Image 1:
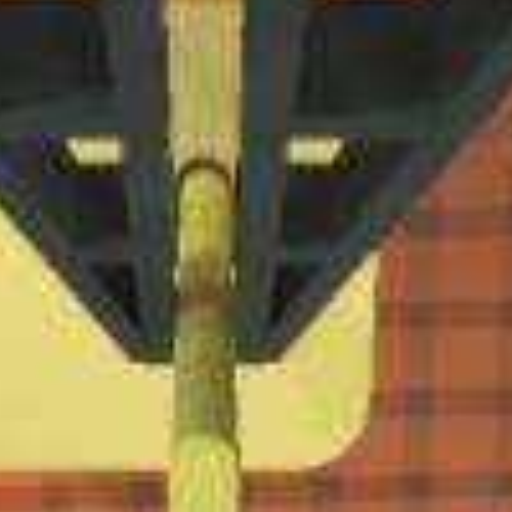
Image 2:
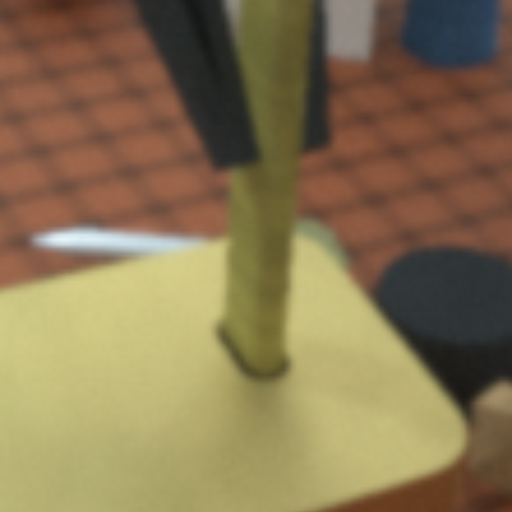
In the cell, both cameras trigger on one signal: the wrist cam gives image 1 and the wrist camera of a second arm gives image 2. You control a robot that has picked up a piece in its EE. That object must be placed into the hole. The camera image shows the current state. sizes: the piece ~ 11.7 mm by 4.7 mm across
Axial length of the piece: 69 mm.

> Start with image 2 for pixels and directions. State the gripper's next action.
It's lined up and straight, so push it straight in.
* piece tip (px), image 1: [204, 223]
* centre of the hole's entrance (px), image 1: [204, 219]
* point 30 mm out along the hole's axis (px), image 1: [204, 314]
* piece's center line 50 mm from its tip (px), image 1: [204, 406]
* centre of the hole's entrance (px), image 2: [252, 346]
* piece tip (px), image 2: [253, 346]
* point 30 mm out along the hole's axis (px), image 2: [264, 145]
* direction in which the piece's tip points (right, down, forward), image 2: [-0.12, 0.78, 0.61]
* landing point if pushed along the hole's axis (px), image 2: [253, 347]
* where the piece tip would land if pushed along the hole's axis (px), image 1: [204, 222]
